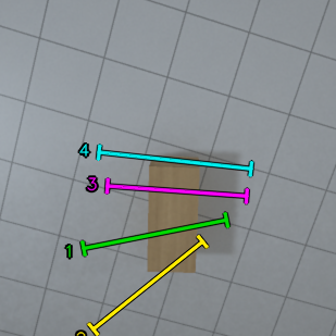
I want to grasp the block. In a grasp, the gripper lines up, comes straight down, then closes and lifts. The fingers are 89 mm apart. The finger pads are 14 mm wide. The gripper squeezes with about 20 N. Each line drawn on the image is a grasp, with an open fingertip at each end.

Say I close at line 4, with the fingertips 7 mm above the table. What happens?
It's held firmly, and lifts cleanly.
